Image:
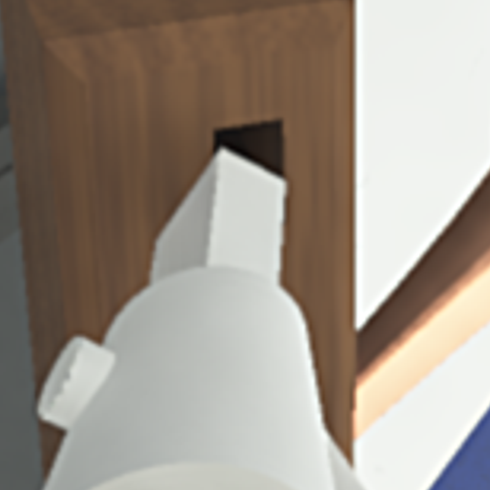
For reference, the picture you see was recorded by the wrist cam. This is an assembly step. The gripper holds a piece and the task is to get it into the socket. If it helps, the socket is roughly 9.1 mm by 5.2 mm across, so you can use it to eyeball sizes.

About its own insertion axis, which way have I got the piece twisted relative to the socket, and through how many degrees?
Clockwise, through 32 degrees.

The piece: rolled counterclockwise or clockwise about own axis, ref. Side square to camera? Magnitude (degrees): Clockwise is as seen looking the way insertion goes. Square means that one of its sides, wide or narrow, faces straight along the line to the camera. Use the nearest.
clockwise, 25°

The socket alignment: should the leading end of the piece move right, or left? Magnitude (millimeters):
right, 3 mm

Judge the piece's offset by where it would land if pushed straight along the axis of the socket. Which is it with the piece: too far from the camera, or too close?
Too close to the camera, 3 mm.

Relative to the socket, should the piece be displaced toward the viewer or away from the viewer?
Away from the viewer
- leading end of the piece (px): x=220, y=208
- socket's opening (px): x=249, y=177
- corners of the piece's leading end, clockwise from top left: x=221, y=148, x=281, y=179, x=219, y=265, x=160, y=235
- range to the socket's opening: 13.9 cm
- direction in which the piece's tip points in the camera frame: [-0.01, -0.47, 0.88]
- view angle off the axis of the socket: 35°
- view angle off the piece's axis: 34°
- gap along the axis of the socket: 5 mm
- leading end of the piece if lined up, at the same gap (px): x=269, y=217
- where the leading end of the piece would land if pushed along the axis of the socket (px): x=202, y=168
